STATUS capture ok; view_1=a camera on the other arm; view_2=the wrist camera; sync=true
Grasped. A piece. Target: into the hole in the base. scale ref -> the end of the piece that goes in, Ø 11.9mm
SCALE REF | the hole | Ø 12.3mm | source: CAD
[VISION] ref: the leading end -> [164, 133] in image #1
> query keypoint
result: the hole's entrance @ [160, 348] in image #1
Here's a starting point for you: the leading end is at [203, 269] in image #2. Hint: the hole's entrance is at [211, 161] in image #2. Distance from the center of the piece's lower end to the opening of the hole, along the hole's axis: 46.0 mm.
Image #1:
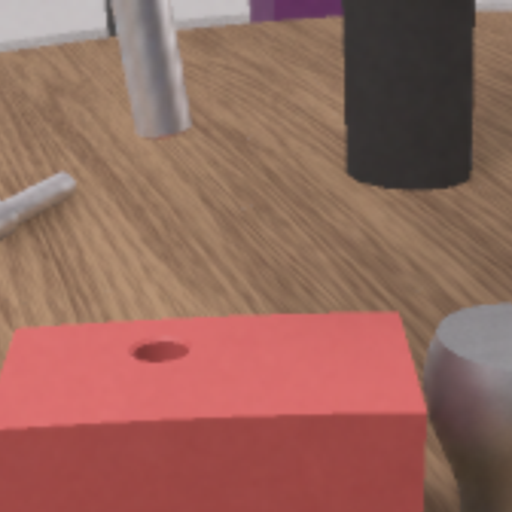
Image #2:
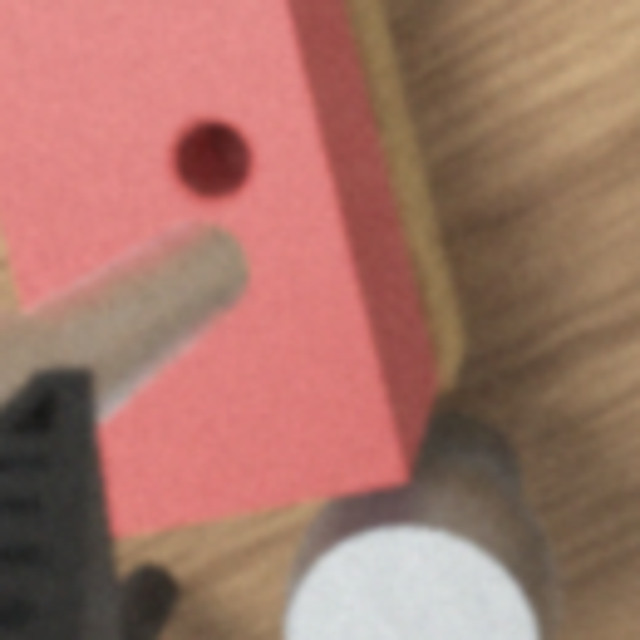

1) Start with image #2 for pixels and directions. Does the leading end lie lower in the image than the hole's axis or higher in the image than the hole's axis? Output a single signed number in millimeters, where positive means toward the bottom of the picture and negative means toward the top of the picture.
0.5
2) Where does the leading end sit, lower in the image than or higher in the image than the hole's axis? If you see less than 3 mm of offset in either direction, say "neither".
neither
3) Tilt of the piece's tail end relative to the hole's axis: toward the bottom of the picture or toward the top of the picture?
up
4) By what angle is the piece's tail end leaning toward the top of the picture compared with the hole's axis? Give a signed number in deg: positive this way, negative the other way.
5
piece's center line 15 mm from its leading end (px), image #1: [152, 67]
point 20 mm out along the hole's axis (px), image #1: [153, 264]
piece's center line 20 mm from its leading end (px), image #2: [133, 318]
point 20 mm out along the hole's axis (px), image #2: [166, 198]
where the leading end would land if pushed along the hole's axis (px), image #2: [299, 167]
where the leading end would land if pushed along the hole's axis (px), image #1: [179, 325]
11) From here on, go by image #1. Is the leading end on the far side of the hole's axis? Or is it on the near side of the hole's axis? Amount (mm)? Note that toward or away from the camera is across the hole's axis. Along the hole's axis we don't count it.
12.6 mm to the far side
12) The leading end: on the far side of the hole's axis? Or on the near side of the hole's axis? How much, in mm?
12.6 mm to the far side
